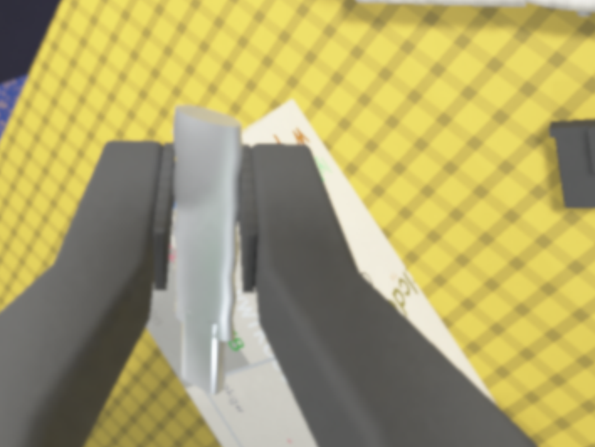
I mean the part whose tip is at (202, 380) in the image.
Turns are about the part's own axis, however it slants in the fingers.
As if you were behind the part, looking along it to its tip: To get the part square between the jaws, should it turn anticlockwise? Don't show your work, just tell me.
Yes
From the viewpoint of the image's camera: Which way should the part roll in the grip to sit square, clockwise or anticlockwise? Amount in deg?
Anticlockwise, 31.7 deg
